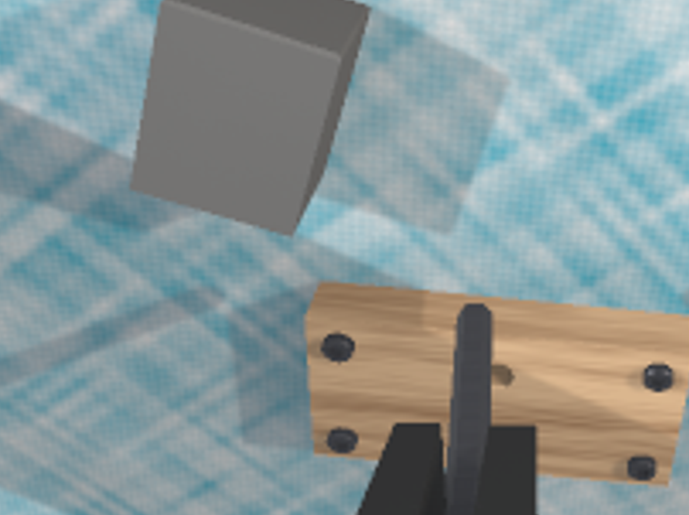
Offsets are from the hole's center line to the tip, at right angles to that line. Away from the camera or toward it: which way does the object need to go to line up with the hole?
away
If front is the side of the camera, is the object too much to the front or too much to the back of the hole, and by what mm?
Too much to the front, 30 mm.
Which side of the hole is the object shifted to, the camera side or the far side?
The camera side, 30 mm.
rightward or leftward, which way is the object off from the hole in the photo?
leftward
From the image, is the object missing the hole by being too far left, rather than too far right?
Yes
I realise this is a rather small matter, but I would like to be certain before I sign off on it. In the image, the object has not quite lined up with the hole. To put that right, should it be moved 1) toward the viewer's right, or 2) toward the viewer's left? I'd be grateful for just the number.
1
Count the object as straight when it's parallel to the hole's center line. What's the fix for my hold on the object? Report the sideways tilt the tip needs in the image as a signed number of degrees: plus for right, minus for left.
7°
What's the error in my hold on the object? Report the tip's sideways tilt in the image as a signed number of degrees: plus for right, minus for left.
-7°
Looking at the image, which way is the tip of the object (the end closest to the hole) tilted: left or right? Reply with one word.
left
